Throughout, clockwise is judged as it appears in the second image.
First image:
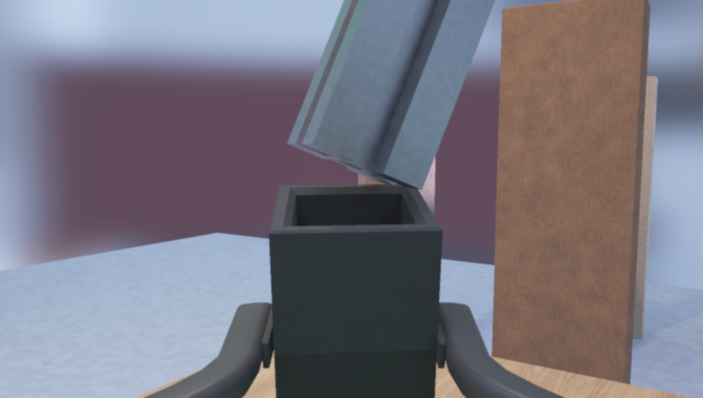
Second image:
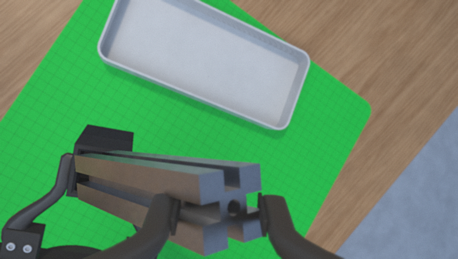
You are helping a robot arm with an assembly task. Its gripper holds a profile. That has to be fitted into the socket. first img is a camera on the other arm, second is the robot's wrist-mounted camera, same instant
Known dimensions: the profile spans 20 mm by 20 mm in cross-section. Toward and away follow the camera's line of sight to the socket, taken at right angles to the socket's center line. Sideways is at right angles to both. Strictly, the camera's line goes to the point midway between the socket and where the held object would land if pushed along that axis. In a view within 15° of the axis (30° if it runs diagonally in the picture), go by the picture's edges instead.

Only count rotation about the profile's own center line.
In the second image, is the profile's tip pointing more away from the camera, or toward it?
away
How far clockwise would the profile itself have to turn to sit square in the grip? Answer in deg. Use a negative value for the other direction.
+6
